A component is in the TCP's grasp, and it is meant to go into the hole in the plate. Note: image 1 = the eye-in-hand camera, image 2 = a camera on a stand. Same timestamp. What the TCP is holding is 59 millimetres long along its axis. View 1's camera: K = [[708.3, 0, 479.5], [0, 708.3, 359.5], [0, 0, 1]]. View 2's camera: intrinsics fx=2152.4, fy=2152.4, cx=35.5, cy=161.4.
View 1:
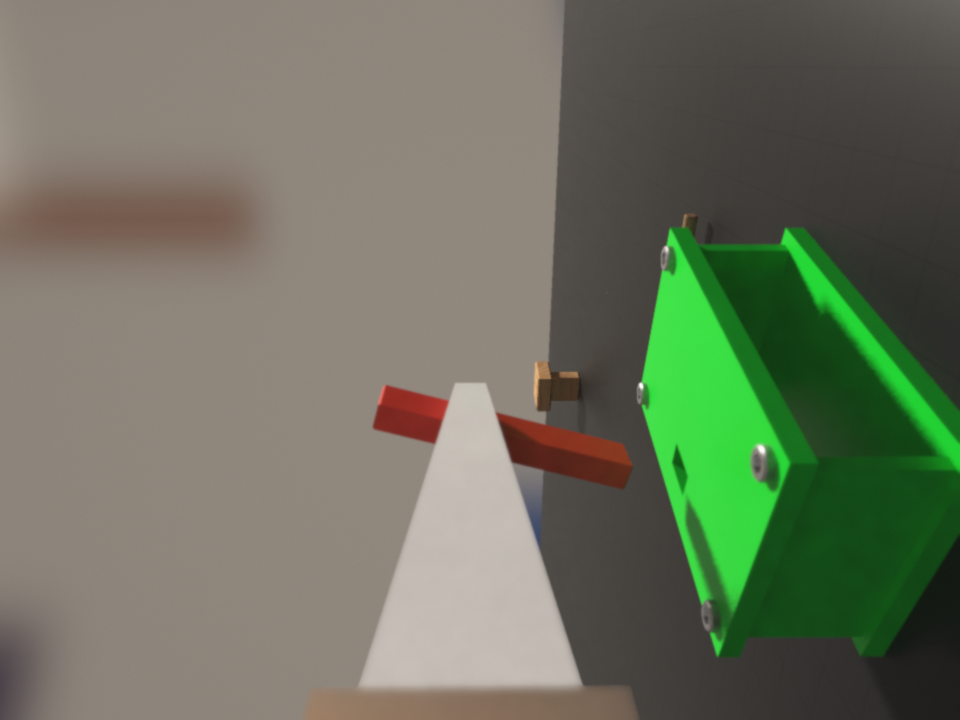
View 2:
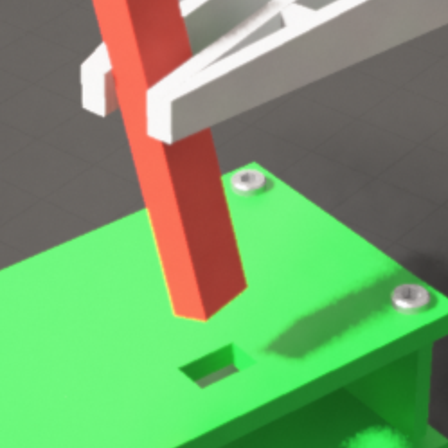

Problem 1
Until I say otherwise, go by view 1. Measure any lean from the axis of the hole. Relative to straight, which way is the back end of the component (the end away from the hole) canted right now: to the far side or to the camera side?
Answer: Camera side

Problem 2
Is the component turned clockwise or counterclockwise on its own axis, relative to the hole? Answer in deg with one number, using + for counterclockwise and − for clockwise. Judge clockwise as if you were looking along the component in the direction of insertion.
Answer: 16

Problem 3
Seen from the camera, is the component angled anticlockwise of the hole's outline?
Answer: Yes

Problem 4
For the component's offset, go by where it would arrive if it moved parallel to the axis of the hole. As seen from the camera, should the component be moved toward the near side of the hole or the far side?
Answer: near

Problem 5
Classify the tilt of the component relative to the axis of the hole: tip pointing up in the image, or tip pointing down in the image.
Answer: down

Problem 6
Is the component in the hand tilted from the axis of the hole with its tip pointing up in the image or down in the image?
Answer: down

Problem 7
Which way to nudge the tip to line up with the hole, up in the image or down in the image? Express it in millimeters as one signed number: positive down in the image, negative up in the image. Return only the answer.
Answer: 1

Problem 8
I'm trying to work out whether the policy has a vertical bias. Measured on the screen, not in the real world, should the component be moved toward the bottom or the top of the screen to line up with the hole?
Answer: Bottom

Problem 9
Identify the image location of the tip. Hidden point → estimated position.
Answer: (624, 466)

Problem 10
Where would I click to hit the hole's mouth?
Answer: (679, 469)

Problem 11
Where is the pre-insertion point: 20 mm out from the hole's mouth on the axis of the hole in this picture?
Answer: (593, 469)

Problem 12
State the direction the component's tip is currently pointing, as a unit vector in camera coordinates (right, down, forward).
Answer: [0.96, 0.25, 0.11]

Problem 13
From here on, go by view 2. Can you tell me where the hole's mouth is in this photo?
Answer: (217, 365)

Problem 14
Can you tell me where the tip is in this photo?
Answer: (212, 303)

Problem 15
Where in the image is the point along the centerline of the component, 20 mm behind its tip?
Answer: (183, 187)

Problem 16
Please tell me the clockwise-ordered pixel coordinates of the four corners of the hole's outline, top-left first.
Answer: (176, 368), (232, 341), (258, 362), (201, 389)

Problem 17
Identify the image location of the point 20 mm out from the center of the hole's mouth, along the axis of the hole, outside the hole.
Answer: (216, 261)

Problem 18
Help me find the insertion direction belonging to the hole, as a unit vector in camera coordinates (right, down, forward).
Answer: [0.05, 0.83, 0.55]

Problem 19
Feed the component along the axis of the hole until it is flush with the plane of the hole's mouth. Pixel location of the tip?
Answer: (212, 367)

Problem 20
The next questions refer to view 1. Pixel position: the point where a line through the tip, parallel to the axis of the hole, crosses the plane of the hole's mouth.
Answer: (678, 466)

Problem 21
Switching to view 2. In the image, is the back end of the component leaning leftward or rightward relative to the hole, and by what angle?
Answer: Leftward, 12°

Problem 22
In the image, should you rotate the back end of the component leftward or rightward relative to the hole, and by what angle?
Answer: Rightward, 12°
